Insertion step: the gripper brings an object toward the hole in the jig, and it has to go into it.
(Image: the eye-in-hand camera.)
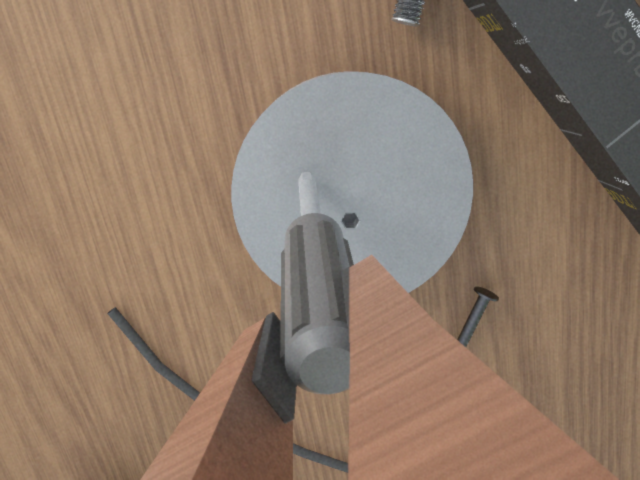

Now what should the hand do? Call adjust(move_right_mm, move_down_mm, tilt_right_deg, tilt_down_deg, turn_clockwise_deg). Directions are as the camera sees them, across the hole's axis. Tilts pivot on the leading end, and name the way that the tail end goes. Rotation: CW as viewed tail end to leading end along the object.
adjust(18.9, 19.6, -3, -7, 1)
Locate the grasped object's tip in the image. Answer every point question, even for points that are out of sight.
(306, 178)
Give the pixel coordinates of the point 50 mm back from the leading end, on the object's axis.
(312, 230)
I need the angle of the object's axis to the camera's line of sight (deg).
20°
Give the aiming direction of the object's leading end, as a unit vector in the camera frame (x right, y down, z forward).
[-0.06, -0.45, 0.89]
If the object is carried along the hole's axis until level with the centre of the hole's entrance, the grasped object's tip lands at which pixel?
(306, 176)
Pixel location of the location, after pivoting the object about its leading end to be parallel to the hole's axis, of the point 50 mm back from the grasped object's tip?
(305, 212)
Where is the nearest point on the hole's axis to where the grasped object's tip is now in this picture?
(351, 223)
